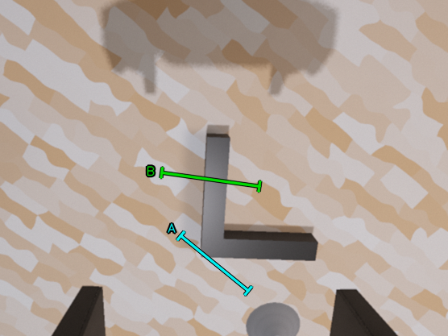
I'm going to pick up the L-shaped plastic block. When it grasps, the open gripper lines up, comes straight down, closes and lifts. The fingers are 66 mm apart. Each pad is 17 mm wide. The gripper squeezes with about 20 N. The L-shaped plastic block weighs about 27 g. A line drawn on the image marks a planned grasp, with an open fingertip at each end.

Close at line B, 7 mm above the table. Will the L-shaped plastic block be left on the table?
No.
